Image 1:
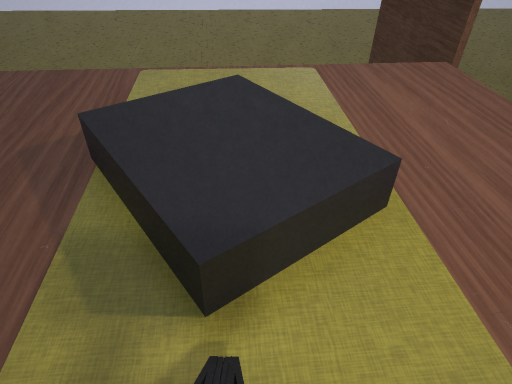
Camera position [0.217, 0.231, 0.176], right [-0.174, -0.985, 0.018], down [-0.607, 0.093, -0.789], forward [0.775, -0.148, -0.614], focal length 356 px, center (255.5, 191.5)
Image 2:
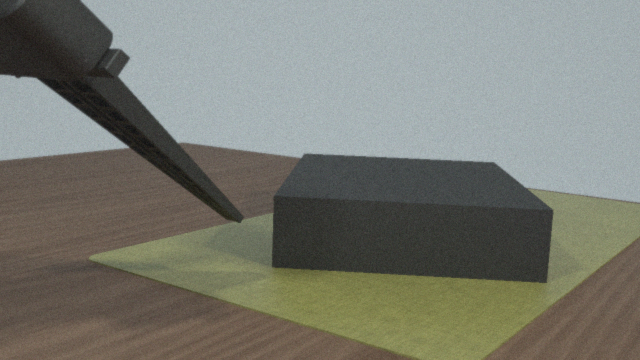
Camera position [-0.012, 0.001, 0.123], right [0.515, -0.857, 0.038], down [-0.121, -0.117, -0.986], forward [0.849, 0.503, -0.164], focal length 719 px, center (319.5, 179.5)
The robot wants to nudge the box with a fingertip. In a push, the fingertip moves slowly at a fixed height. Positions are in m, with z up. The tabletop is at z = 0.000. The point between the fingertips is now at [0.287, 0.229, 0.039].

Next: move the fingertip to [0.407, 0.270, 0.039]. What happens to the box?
It slides along with almost no turn.

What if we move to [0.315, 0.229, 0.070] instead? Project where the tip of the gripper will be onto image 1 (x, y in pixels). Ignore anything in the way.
[214, 252]
